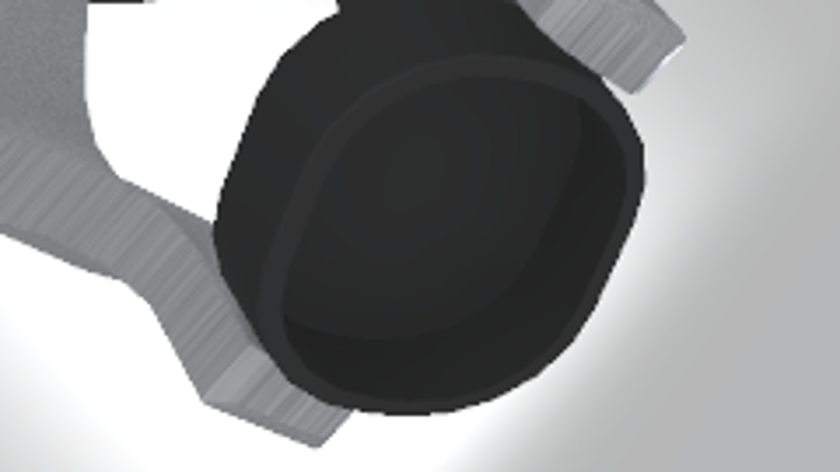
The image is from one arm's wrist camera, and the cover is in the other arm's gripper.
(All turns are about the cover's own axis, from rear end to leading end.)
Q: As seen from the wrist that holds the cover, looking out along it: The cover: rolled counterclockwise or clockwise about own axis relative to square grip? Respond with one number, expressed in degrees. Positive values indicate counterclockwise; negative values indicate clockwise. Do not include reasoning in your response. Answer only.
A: -20

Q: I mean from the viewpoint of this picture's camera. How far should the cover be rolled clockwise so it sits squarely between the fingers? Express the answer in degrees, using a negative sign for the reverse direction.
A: 20
